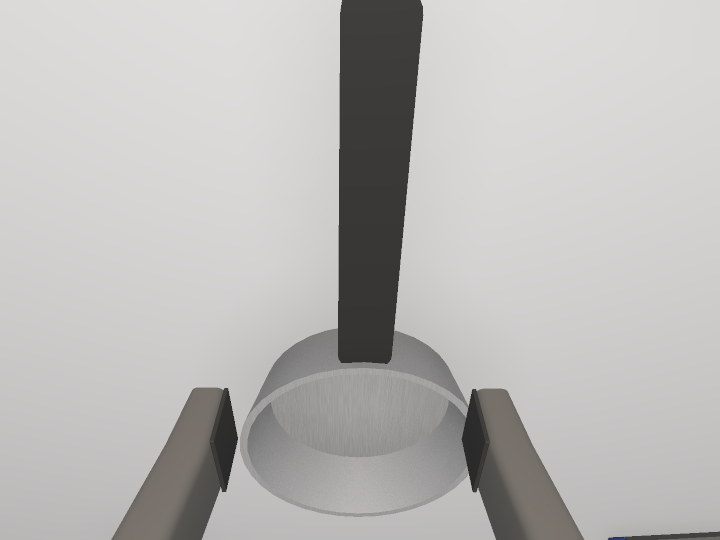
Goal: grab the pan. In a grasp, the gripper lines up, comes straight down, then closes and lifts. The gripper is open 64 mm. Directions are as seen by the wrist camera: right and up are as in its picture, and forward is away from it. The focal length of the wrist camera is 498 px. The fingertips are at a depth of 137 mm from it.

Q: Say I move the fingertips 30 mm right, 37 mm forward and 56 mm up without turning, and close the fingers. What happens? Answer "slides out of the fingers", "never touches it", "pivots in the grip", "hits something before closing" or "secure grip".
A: hits something before closing

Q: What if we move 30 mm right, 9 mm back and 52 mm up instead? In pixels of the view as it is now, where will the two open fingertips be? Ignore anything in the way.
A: (341, 222) and (589, 224)

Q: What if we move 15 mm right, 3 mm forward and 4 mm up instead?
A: (288, 396) and (515, 397)
